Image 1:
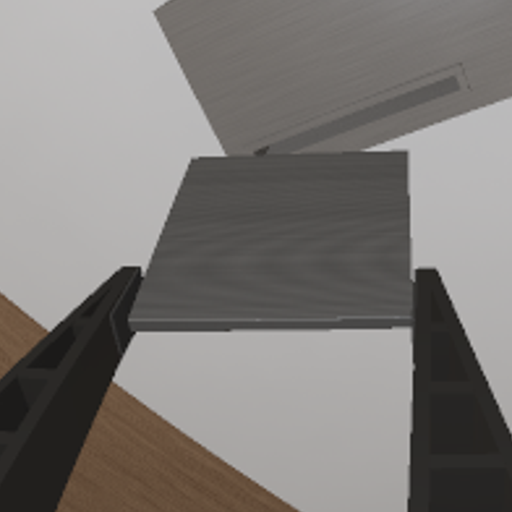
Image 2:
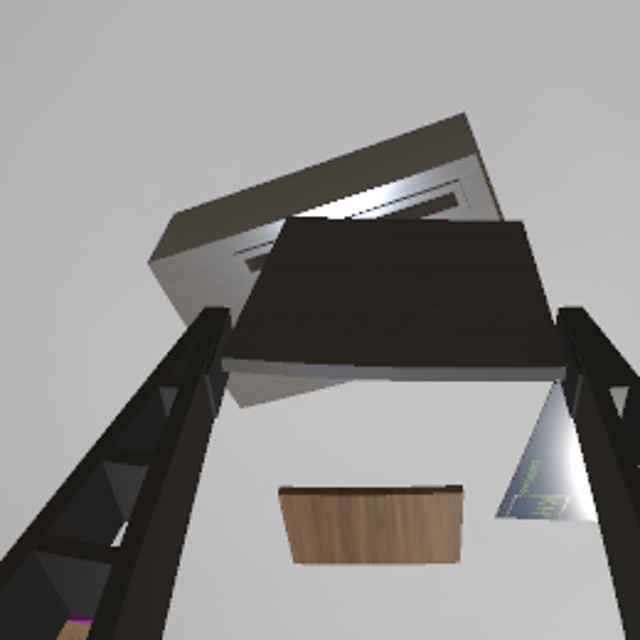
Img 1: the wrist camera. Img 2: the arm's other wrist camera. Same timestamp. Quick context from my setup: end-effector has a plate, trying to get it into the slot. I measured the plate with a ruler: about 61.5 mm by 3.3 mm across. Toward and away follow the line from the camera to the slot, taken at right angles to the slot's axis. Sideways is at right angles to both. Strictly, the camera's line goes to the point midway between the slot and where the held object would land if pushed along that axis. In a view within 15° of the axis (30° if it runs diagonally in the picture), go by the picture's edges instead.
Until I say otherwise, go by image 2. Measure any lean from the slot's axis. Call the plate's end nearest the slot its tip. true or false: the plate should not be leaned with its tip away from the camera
true
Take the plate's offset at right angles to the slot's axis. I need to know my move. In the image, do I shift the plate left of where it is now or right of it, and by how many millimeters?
Left of it, 15 mm
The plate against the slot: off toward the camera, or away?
toward the camera
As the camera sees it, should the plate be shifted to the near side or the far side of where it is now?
the far side
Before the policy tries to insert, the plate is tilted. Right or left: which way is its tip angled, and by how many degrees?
Right, 3 degrees
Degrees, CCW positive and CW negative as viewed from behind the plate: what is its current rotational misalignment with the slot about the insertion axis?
-21°
